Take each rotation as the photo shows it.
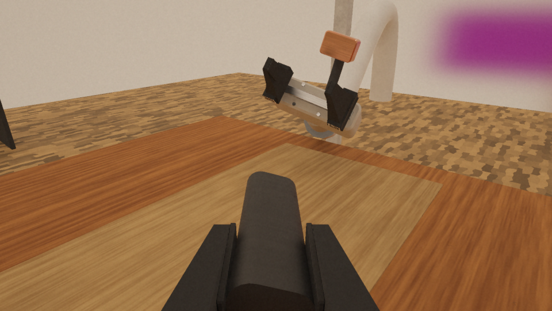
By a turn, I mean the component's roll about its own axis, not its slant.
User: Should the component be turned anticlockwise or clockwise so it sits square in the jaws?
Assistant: Anticlockwise
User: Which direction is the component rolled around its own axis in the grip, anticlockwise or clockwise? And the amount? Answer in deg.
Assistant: 15° clockwise
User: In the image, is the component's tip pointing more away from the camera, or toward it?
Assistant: Away
